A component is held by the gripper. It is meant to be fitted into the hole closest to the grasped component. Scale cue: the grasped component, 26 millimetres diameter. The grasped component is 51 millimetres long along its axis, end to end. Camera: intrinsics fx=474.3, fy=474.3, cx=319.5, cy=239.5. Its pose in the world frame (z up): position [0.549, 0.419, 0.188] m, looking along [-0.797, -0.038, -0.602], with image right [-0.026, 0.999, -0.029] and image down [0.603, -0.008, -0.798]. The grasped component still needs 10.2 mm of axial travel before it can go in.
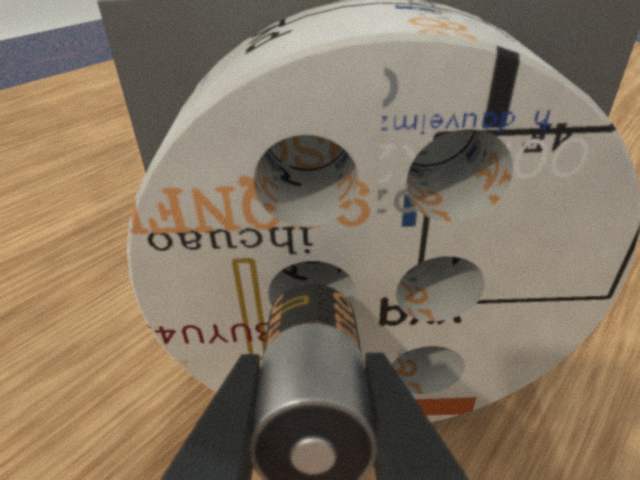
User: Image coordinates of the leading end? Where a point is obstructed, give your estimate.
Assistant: (312, 322)
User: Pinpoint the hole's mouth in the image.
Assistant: (312, 294)
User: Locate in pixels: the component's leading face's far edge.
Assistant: (312, 358)
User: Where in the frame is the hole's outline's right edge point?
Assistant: (356, 294)
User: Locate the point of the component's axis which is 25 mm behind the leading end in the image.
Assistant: (312, 374)
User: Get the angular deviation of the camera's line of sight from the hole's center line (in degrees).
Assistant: 43.6
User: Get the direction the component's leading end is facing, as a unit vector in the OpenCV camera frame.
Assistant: [-0.02, -0.36, 0.93]
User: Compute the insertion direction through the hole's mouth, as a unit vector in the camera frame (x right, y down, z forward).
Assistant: [-0.02, -0.60, 0.80]
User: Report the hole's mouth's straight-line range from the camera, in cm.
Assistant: 15.0 cm
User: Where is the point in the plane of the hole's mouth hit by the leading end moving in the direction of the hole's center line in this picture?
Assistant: (312, 298)
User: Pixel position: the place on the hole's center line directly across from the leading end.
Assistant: (312, 318)
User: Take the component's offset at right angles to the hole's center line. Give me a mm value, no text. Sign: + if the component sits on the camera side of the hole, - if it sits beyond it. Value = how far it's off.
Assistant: -1
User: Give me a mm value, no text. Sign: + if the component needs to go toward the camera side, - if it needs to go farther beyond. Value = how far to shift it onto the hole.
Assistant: 1
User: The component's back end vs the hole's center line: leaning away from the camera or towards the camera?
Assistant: towards
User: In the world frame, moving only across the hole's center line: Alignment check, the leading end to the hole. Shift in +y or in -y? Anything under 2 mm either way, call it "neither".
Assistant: neither
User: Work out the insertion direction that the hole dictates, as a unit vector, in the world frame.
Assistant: [-1.00, -0.04, 0.00]
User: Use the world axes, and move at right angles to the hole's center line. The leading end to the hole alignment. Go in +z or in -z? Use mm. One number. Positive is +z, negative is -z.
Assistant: 1
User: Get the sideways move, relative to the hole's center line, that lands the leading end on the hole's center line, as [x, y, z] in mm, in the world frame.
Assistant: [0.0, 0.1, 1.5]
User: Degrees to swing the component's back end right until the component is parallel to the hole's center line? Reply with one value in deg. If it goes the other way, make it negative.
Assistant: -0.1
